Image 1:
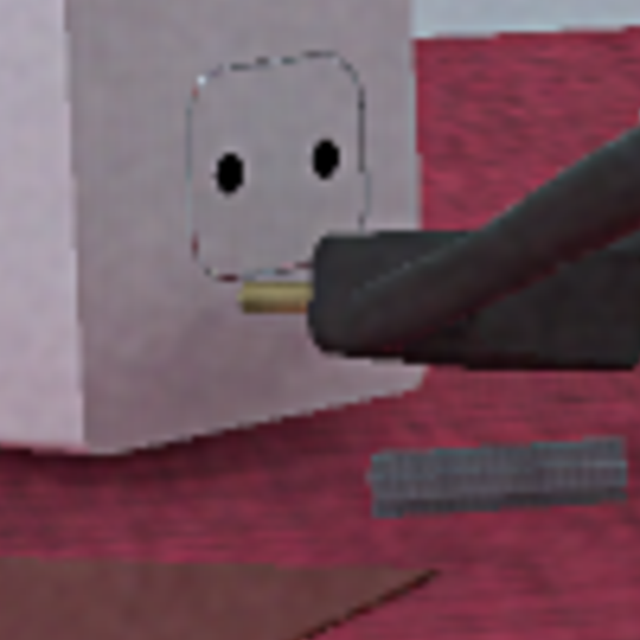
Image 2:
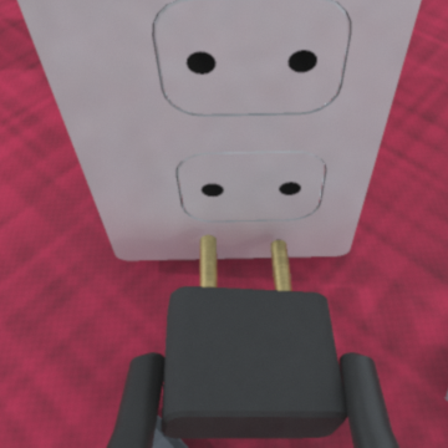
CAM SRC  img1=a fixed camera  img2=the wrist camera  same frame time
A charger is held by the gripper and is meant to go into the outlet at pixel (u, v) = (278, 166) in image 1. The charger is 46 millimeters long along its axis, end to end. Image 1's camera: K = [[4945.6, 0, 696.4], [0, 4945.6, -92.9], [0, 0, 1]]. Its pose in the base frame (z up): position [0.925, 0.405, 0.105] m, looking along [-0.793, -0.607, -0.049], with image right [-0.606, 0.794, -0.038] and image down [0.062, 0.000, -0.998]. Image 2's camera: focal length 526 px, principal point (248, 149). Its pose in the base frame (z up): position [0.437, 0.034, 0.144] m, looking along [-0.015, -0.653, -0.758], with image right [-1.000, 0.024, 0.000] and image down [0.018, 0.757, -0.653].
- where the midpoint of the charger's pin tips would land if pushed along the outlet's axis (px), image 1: (273, 302)
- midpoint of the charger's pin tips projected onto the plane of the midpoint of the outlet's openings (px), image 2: (243, 229)
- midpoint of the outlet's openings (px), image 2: (251, 189)
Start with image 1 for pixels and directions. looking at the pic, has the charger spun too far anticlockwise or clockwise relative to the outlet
clockwise
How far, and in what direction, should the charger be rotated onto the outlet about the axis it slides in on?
12 degrees counterclockwise
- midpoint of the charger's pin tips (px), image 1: (293, 303)
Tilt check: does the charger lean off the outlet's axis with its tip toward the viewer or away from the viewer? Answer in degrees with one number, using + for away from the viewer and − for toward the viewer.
-1
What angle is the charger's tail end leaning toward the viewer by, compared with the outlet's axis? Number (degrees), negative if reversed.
-1
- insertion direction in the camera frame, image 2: [-0.02, -0.76, 0.65]
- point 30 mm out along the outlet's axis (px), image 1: (449, 173)
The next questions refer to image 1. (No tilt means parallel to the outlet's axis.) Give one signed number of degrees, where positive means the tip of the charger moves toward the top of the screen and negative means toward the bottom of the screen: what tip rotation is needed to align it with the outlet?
3
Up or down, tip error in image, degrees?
Down 3°
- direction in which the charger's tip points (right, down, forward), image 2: [-0.06, -0.72, 0.69]
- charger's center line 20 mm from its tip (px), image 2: (247, 310)
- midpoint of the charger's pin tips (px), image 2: (243, 240)
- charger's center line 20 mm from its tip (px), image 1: (409, 302)
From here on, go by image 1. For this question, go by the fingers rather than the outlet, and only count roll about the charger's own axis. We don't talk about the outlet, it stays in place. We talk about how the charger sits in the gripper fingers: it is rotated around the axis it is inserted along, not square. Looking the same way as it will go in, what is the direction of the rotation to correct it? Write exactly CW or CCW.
CCW
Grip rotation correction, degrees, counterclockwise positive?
+11°
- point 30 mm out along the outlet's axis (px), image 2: (255, 306)
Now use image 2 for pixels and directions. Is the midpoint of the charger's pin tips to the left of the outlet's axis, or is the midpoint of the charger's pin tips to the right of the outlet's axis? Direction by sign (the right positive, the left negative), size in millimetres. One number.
-2.3
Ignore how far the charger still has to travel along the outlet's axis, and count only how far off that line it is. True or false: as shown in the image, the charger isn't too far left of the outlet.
False
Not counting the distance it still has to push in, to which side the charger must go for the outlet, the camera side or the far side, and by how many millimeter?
To the camera side, 18.1 mm.
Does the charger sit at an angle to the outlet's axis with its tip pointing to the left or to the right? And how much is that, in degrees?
2 degrees left
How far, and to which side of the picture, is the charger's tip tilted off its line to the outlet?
2° to the left
